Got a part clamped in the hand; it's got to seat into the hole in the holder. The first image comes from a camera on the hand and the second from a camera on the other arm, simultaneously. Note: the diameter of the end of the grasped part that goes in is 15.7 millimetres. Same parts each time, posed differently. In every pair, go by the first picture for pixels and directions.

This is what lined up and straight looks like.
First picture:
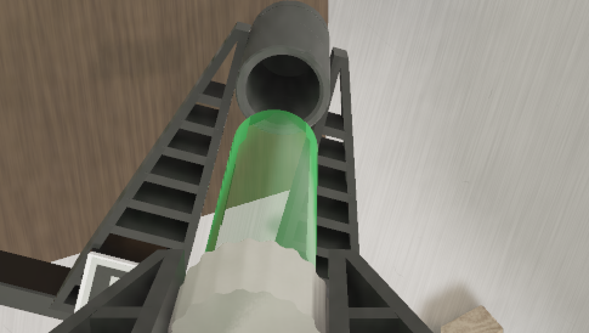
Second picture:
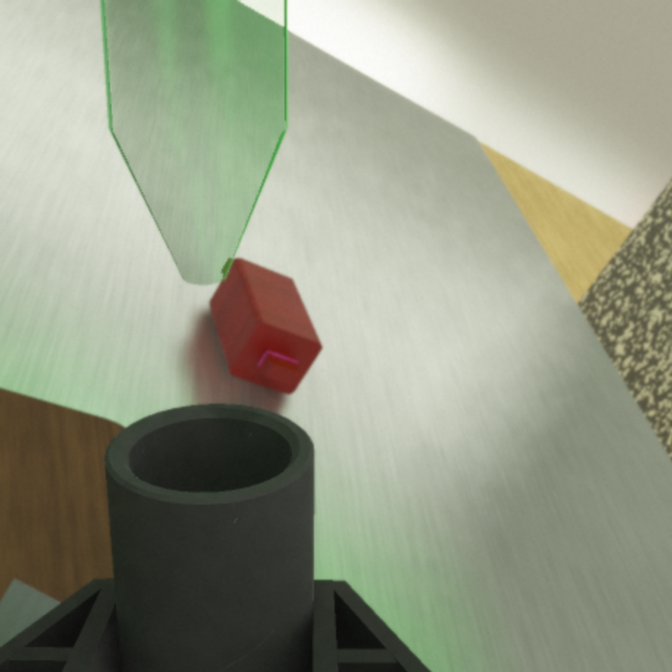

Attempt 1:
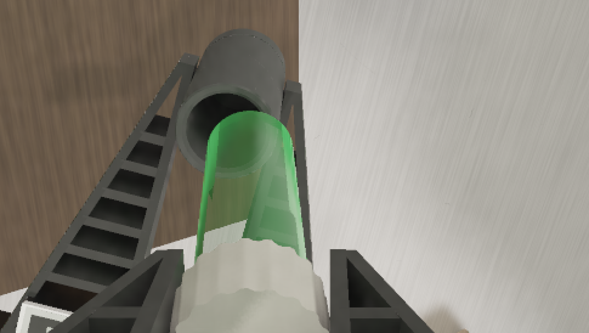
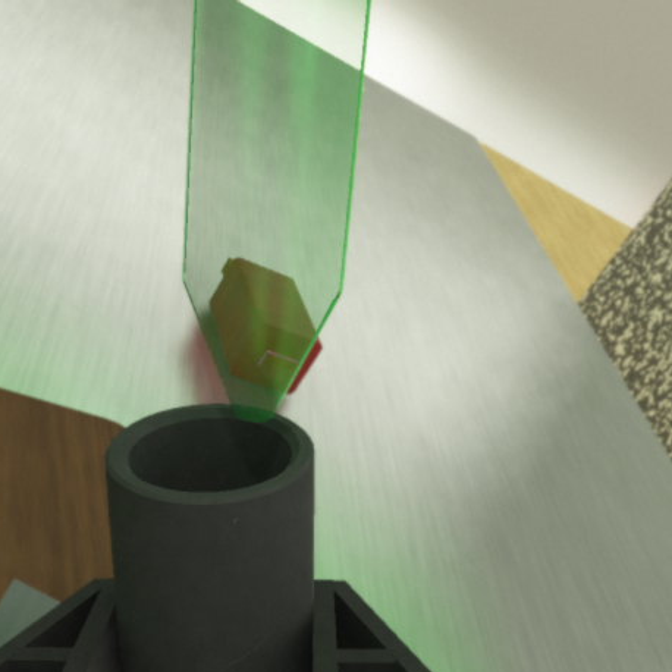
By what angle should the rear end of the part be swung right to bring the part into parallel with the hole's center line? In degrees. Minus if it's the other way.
-4

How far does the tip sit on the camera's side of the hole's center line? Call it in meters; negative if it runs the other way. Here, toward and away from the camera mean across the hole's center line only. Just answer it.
0.004

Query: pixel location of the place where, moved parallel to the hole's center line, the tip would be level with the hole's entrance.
(250, 119)

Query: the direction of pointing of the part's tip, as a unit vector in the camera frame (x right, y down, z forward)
[-0.05, -0.28, 0.96]

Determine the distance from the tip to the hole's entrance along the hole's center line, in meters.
0.002

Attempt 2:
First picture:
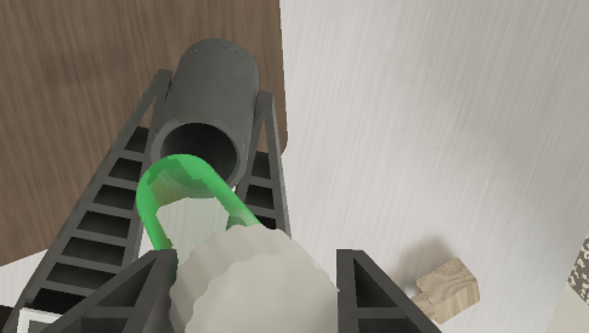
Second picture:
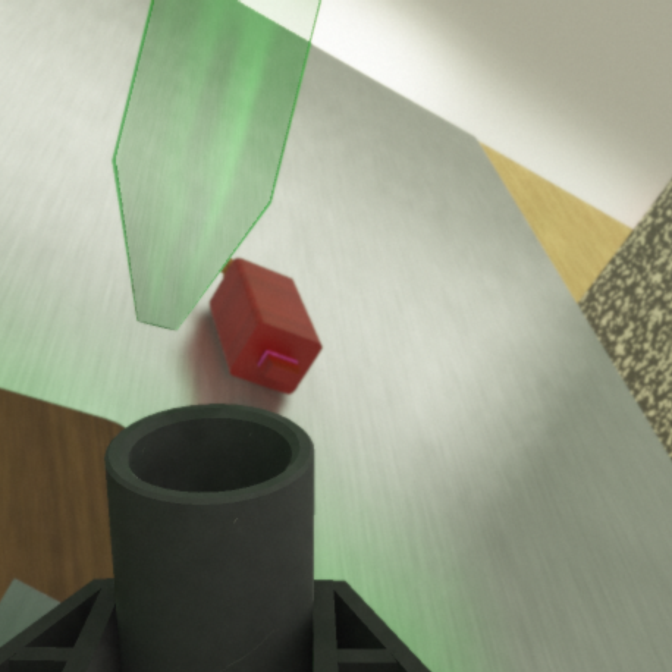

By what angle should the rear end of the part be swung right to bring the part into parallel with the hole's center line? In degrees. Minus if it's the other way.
-13

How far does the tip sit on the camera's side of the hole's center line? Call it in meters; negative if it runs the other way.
0.002

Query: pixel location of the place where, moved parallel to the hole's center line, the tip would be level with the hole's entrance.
(176, 146)

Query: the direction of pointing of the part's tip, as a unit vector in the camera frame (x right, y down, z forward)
[-0.29, -0.09, 0.95]

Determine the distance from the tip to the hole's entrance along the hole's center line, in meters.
0.012

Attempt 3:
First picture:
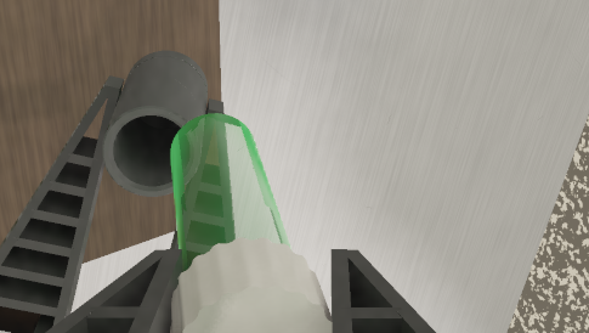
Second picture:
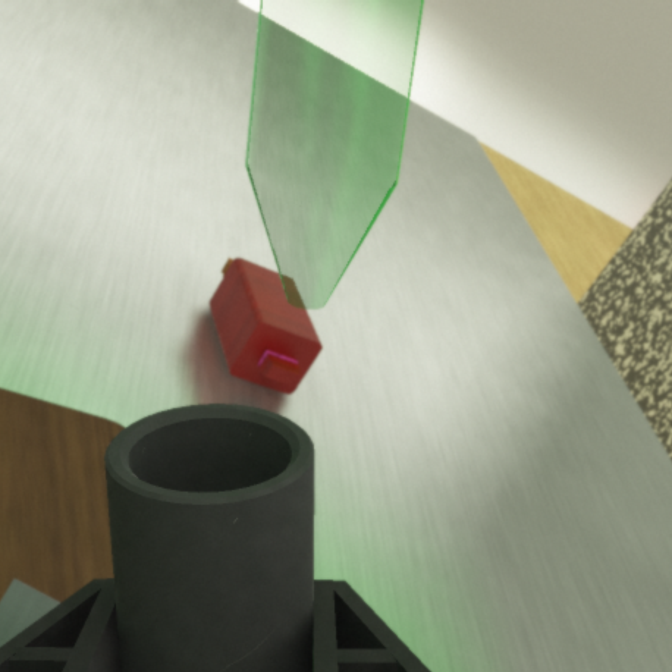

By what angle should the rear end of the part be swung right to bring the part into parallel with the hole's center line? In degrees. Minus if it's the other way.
-6

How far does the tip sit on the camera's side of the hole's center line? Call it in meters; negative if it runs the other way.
0.012

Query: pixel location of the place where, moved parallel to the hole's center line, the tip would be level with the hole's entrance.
(209, 107)

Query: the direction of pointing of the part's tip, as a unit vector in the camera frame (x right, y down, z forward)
[-0.17, -0.27, 0.95]

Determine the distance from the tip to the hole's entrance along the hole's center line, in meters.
0.010

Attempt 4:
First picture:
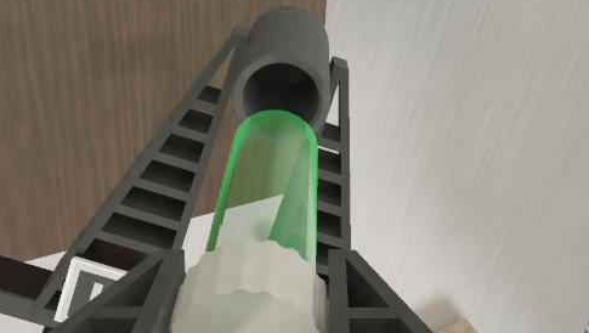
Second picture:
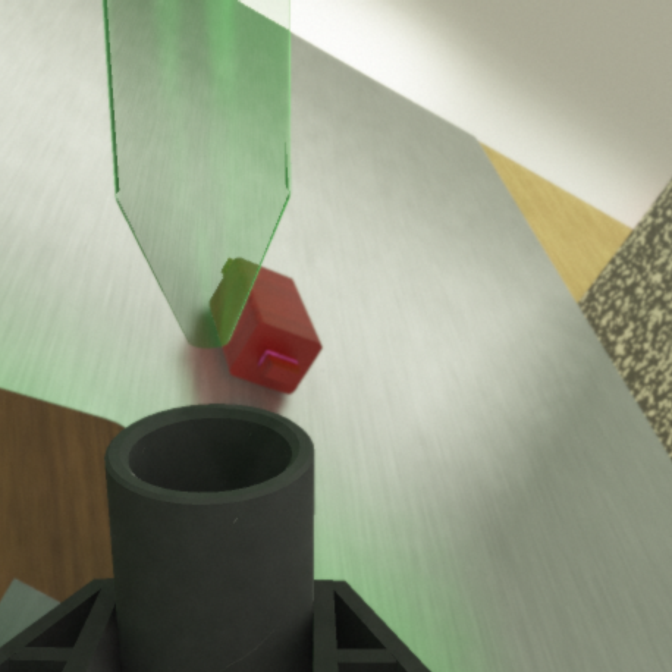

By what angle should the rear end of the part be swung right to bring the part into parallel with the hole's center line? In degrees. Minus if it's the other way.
0

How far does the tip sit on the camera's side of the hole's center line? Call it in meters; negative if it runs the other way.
0.000

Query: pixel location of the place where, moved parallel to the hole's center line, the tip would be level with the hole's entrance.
(281, 101)

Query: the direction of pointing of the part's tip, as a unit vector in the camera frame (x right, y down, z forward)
[0.03, -0.28, 0.96]

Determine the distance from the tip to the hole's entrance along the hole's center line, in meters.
0.011

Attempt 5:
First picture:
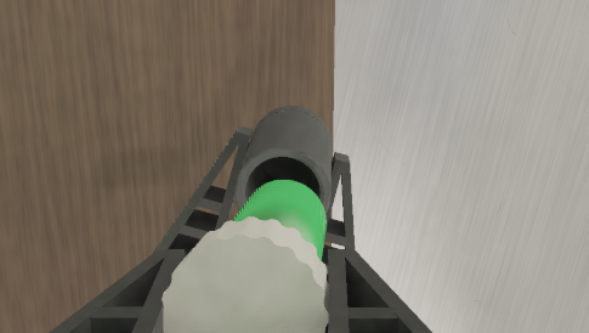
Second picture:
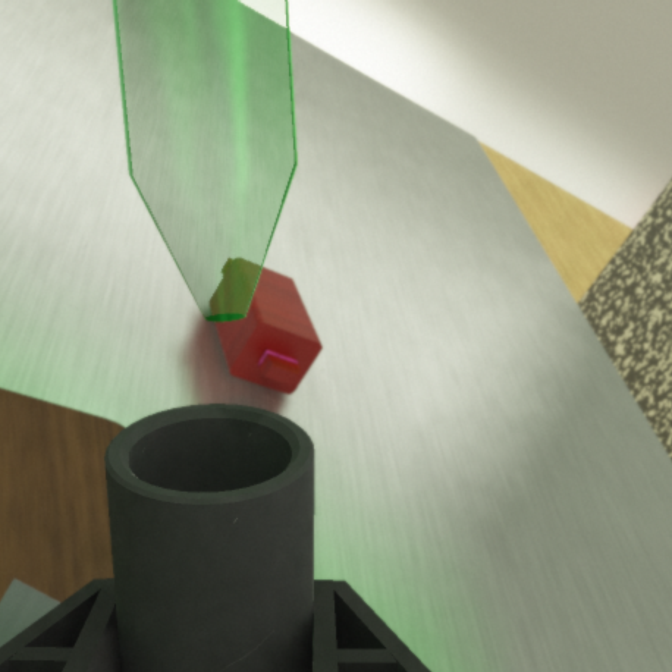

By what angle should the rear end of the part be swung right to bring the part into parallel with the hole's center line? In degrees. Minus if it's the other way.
3

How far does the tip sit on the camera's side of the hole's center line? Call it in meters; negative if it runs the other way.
0.002

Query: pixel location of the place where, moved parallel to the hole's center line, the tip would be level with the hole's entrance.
(292, 188)

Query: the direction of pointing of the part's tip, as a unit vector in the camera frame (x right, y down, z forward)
[0.06, 0.02, 1.00]

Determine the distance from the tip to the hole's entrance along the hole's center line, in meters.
0.013
